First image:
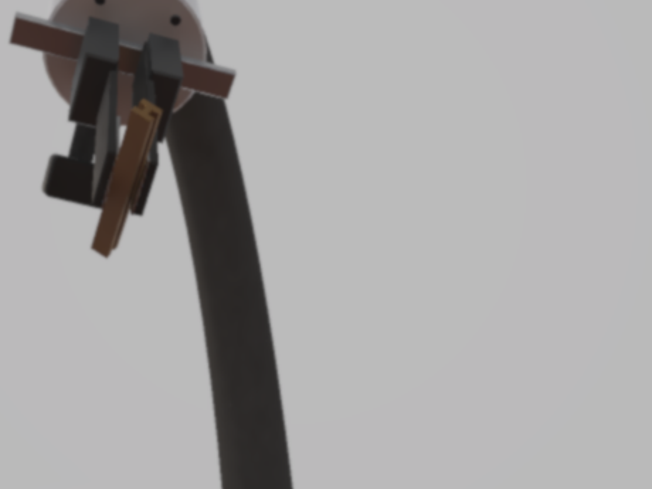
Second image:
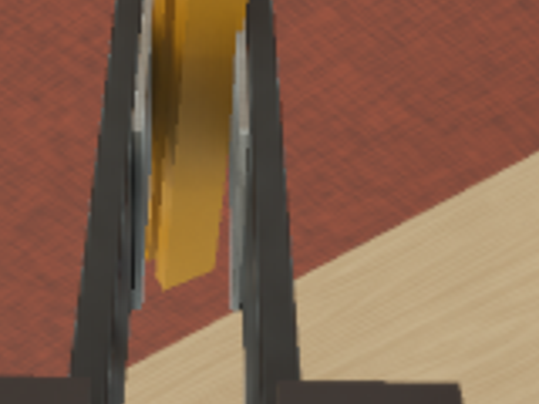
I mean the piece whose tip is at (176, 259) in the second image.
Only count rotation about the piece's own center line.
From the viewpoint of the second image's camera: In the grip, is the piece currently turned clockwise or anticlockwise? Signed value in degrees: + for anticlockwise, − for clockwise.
28
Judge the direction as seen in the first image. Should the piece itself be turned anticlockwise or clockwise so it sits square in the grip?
Anticlockwise
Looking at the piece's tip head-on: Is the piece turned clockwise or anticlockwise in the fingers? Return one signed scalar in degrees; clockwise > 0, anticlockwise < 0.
28
